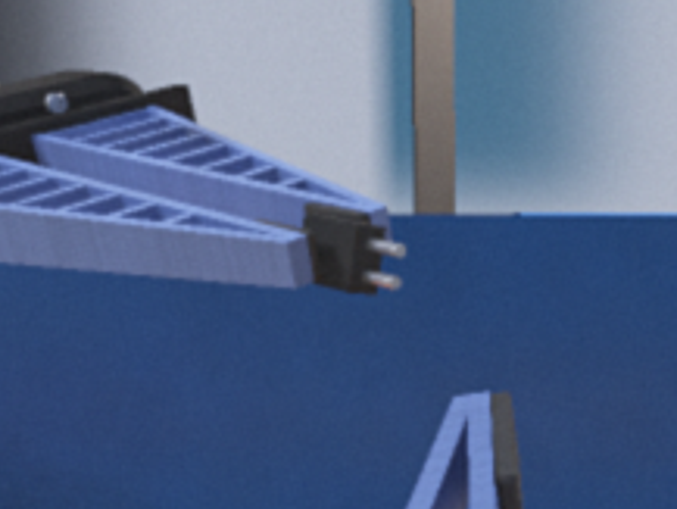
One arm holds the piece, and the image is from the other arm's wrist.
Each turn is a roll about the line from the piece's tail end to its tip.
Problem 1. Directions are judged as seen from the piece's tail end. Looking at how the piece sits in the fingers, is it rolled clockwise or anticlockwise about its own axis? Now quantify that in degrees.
anticlockwise, 22°

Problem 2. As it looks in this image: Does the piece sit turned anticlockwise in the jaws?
no

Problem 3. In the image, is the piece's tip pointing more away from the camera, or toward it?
toward
